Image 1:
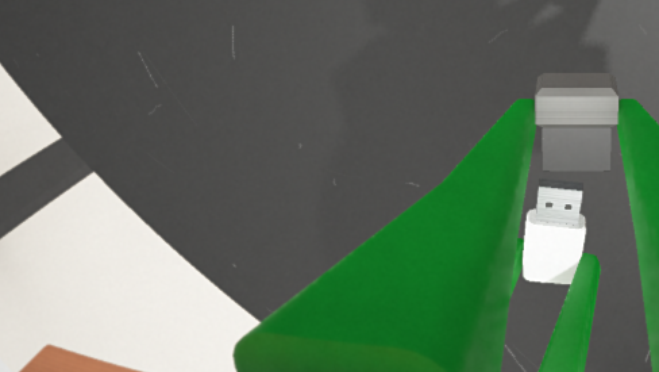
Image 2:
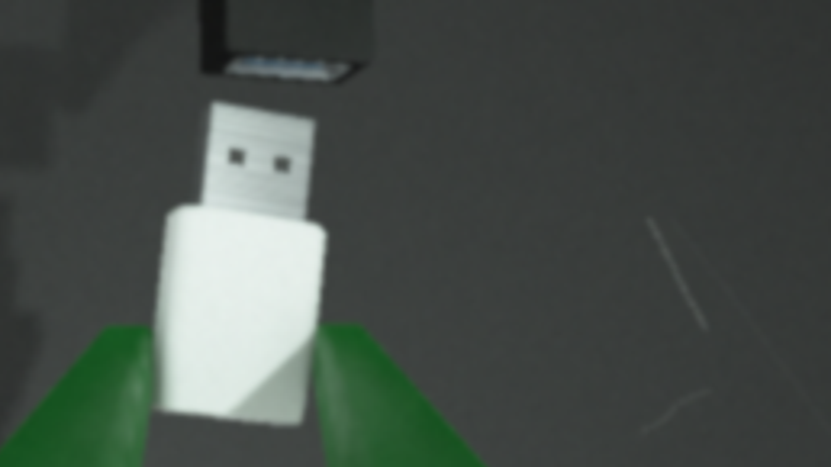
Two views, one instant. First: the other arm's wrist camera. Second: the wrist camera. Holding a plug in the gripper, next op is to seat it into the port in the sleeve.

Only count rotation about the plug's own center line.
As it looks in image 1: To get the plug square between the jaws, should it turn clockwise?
yes
